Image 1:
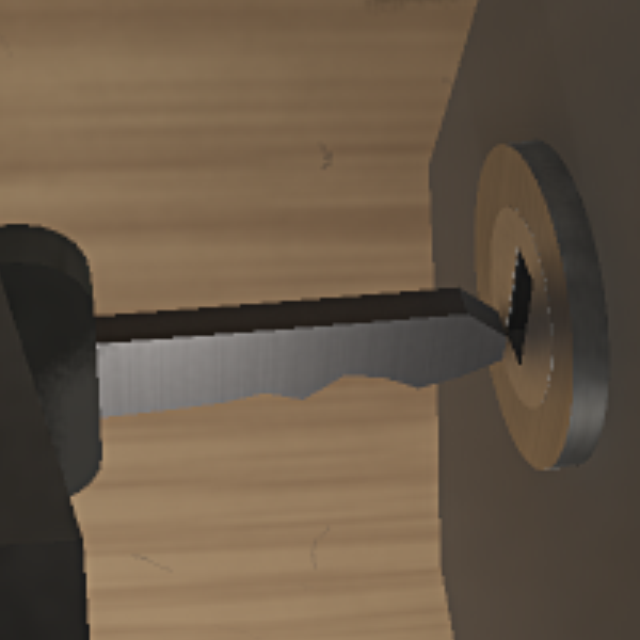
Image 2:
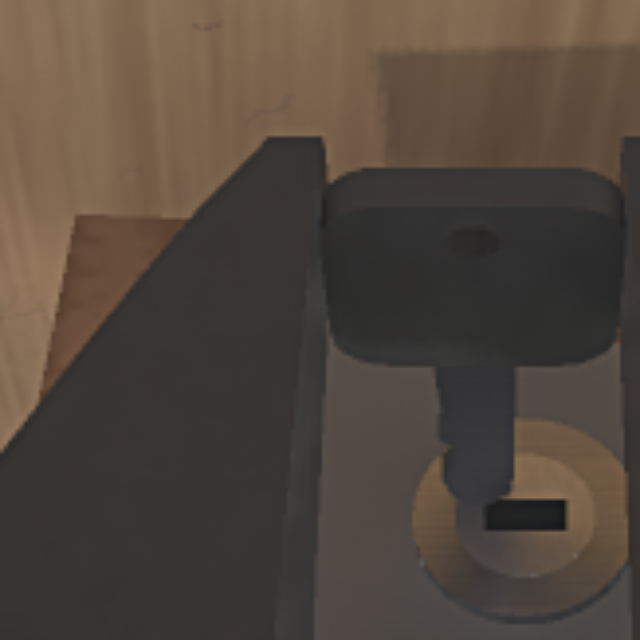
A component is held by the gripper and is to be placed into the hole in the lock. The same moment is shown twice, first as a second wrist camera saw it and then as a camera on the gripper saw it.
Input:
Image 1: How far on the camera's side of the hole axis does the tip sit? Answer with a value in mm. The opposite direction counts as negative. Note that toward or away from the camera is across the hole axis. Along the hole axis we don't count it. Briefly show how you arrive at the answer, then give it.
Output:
Image 1: tip at (500, 335), hole at (520, 307)
Image 2: tip at (475, 493), hole at (525, 515)
Let g be the gap along the axis, d the offset away from image 1's camera, and s the offset downward in image 1
s ≈ 1.6 mm
In image 1 it looks 1.6 mm out along the axis: 0.96 g + 0.28 d = 1.6
In image 2 it looks -4.5 mm across the axis (right is positive): -0.69 d - 0.73 s = -4.5
Solving: g = 0.3 mm, d = 4.8 mm
Final answer: -4.8
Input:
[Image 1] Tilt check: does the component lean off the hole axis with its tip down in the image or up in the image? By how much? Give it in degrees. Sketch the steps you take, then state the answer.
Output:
Tip at (500, 335)
30 mm back along its center line: (48, 371)
If it were straight, that would be at (51, 395)
The difference has a component of 24.0 px up in the image
At about 15.44 px/mm, that's 24.0 / 15.44 = 1.6 mm
Its back end leans asin(1.6 / 30) = 3° that way, so its tip points down in the image
Final answer: down, 3 degrees
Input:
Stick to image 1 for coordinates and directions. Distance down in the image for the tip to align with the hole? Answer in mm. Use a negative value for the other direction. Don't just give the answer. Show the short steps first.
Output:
Tip at (500, 335), hole at (520, 307)
Gap along the axis ≈ 0.2 mm
Pushed straight in, it lands at (503, 334)
Its miss has a component of 24.3 px down in the image
Scale that way ≈ 15.49 px/mm
Offset = 24.3 / 15.49 = 1.6 mm
Final answer: -1.6
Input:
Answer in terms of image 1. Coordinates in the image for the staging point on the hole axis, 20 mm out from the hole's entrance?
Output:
(210, 350)
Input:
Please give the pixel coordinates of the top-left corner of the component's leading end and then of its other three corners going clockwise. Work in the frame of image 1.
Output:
(497, 310), (507, 337), (502, 359), (493, 332)
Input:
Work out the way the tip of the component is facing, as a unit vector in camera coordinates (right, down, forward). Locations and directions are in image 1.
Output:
[1.00, -0.08, -0.06]
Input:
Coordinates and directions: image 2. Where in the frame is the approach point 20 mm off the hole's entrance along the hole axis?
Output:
(519, 419)
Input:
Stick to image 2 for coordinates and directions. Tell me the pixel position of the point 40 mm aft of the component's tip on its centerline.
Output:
(473, 258)
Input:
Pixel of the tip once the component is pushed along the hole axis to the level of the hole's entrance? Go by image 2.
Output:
(475, 494)
